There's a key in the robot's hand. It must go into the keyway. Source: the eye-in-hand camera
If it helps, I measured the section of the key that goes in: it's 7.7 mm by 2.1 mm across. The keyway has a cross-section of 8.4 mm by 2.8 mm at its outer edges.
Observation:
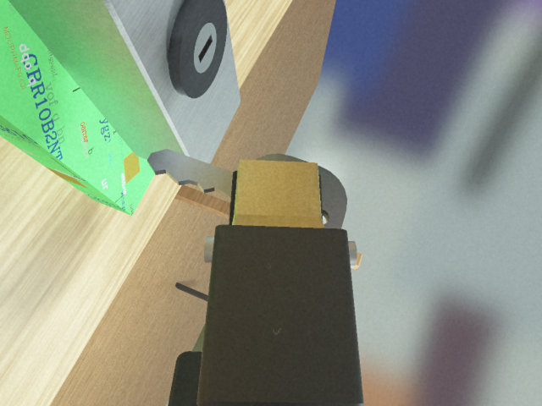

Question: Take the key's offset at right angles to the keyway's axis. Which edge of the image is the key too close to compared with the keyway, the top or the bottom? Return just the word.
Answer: bottom

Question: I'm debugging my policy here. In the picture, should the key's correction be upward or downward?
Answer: Upward

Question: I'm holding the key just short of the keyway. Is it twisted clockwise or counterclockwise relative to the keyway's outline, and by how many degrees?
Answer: Clockwise, 8 degrees.

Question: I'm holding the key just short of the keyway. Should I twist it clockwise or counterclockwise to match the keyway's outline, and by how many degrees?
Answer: Counterclockwise, 8 degrees.

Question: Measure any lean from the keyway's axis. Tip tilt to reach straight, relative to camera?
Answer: 5° away from the camera.

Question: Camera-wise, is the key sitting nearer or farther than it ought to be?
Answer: nearer

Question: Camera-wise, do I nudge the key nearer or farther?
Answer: farther

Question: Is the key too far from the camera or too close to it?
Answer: Too close to the camera, by 16.6 mm.
